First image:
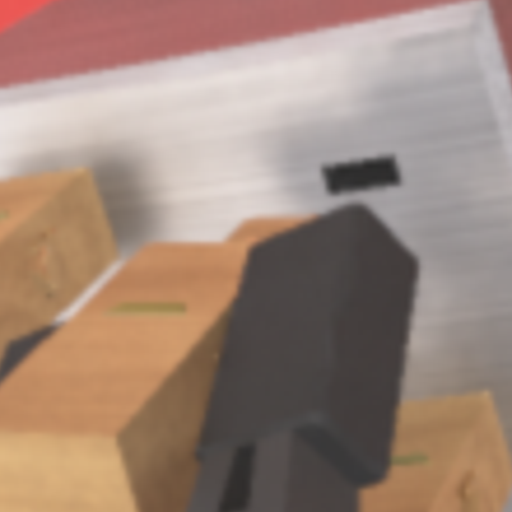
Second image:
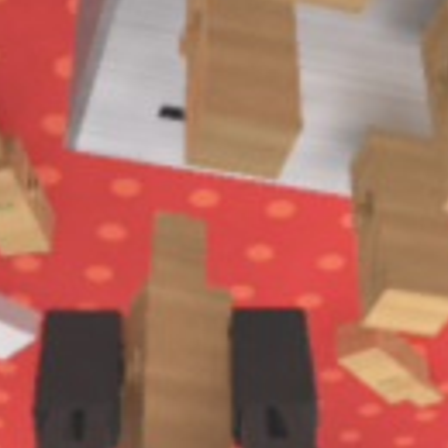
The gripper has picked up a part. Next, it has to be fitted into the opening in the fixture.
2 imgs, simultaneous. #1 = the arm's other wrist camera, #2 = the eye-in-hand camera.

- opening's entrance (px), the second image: (183,115)
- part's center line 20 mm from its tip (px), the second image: (176,348)
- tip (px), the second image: (178,219)
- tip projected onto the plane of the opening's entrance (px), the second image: (180,125)
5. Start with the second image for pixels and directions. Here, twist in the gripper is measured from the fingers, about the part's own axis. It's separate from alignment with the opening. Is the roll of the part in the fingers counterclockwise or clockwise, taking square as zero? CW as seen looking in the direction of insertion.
clockwise
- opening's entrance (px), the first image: (361,175)
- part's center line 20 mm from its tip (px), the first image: (188,346)
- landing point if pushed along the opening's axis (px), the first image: (353,152)
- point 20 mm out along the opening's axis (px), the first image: (281,273)
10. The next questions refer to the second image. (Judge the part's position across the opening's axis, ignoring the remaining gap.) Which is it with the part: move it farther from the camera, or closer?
Move it closer to the camera, 2 mm.
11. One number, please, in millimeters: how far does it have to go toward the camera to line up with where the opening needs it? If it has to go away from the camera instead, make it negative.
+2 mm
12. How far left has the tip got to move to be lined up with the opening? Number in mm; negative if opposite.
-1
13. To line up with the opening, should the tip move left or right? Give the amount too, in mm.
1 mm right
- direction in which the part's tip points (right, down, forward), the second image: [0.02, -0.80, 0.60]
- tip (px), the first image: (288,229)
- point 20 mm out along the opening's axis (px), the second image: (182,230)
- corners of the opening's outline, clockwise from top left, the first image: (319,166), (393,154), (403,184), (328,196)
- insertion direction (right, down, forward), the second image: [0.02, -0.80, 0.60]
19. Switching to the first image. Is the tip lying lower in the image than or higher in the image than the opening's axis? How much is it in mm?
2 mm higher
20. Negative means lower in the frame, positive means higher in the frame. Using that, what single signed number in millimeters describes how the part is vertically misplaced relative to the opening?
+2 mm
